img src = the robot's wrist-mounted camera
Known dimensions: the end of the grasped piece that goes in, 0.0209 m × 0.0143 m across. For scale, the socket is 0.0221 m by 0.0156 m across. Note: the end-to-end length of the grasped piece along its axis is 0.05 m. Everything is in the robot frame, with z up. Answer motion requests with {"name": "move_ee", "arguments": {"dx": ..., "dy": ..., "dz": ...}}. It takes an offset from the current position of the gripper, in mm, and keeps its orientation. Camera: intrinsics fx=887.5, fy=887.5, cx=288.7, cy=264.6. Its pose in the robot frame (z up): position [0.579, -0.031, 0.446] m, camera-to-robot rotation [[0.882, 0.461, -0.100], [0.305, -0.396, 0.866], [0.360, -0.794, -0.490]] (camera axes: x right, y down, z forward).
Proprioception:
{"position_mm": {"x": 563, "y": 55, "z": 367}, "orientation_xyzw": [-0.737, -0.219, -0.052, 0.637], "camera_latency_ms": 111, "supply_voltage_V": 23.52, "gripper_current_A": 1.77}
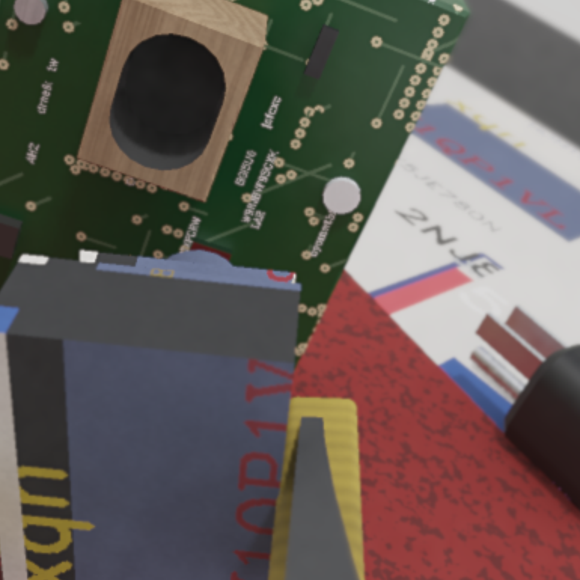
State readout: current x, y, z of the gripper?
{"x": 563, "y": 55, "z": 367}
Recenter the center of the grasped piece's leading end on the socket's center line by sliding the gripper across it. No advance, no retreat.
{"name": "move_ee", "arguments": {"dx": -14, "dy": -5, "dz": 26}}
